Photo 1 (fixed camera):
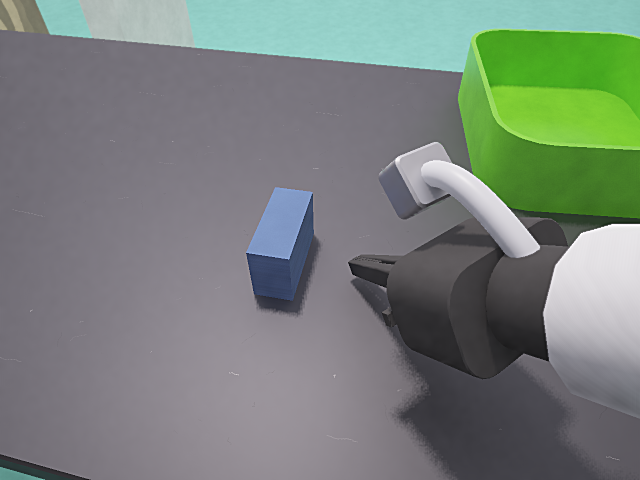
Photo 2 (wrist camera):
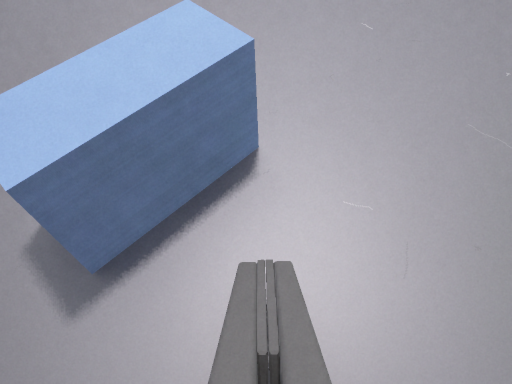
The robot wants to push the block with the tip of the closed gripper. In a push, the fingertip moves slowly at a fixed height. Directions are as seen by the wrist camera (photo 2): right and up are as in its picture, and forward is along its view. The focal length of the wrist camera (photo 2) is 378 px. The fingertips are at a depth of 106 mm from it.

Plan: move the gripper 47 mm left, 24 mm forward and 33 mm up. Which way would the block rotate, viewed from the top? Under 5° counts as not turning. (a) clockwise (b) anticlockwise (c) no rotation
a
